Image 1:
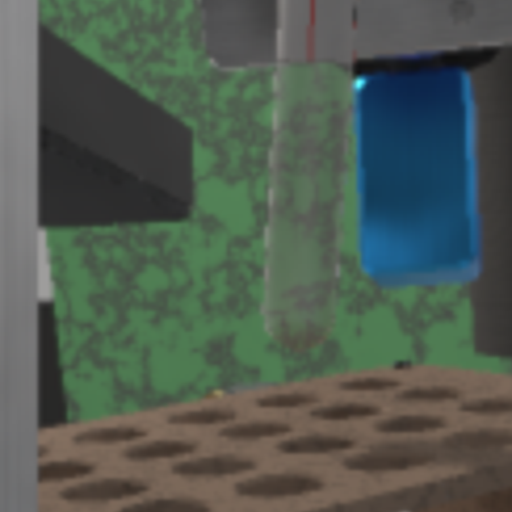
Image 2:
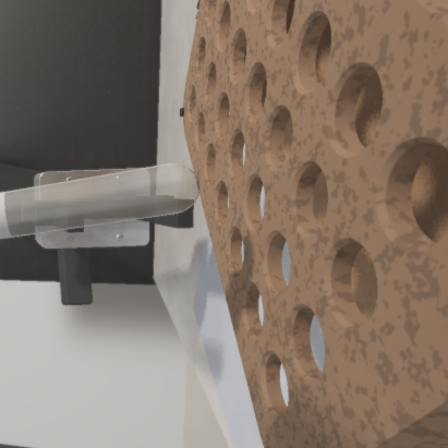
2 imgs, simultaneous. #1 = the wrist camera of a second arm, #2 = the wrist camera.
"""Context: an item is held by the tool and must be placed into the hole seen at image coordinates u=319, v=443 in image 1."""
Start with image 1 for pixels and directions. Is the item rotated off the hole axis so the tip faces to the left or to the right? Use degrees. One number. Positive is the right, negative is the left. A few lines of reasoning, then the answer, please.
Tip at (297, 348)
50 mm back along its center line: (315, 52)
If it were straight, that would be at (273, 53)
The difference has a component of 42.2 px to the right
At about 5.98 px/mm, that's 42.2 / 5.98 = 7.1 mm
Its tail end leans asin(7.1 / 50) = 8° that way, so its tip points to the left
Final answer: -8

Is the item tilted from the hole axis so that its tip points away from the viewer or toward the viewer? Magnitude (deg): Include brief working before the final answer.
If it were straight, the item would be seen about 82° from end-on
It's seen about 80° from end-on
Its tail end leans 82 - 80 = 2° toward the viewer, so its tip points away from the viewer
Final answer: 2° away

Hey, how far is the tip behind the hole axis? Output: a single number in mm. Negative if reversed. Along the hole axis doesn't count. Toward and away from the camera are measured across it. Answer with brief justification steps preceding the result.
Image 1: tip at (297, 348), hole at (319, 443)
Image 2: tip at (198, 184), hole at (253, 202)
Let g be the gap along the axis, d the offset away from image 1's camera, and s the offset to the right in image 1
s ≈ -2.4 mm
In image 1 it looks 17.0 mm out along the axis: 0.98 g + 0.21 d = 17.0
In image 2 it looks 11.6 mm out along the axis: 0.95 g - 0.3 d - 0.07 s = 11.6
Solving: g = 15.2 mm, d = 10.0 mm
Final answer: 10.0
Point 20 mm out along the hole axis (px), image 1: (309, 327)
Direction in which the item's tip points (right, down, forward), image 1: [-0.06, 0.96, 0.27]
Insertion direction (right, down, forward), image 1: [0.08, 0.97, 0.24]
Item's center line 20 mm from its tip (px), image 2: (115, 197)
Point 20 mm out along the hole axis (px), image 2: (170, 203)
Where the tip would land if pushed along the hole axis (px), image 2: (268, 182)
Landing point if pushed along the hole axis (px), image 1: (304, 433)
